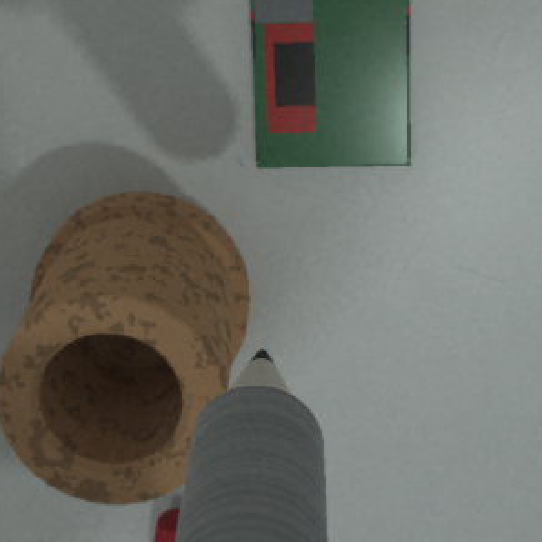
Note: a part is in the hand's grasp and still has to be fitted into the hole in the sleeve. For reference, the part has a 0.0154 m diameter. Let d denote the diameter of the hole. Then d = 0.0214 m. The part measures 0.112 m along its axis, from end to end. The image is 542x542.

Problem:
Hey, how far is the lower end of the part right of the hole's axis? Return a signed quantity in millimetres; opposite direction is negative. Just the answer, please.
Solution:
19.9

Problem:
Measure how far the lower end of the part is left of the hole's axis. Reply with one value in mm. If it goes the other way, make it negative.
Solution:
-19.9

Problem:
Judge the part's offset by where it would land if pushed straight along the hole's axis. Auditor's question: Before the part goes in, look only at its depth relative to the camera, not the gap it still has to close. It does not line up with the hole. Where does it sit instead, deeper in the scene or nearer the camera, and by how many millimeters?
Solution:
Nearer the camera, 16.9 mm

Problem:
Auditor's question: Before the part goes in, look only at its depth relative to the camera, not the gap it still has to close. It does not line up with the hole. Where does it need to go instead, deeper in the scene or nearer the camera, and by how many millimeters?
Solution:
Deeper in the scene, 16.9 mm

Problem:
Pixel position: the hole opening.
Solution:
x=109, y=403

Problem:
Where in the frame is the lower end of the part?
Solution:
x=262, y=354

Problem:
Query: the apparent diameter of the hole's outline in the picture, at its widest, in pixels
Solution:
145 px

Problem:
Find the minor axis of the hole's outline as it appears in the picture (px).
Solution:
129 px

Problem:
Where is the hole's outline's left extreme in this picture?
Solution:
x=38, y=389

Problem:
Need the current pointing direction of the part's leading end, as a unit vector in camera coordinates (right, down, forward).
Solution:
[0.05, -0.20, 0.98]

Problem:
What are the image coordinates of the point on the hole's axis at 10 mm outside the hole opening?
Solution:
x=96, y=446

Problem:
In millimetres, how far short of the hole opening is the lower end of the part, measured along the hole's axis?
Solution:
7.4 mm

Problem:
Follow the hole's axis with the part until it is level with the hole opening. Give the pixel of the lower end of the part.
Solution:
x=264, y=326

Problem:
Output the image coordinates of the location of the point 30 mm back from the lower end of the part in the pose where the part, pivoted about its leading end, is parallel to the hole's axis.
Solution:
x=253, y=505
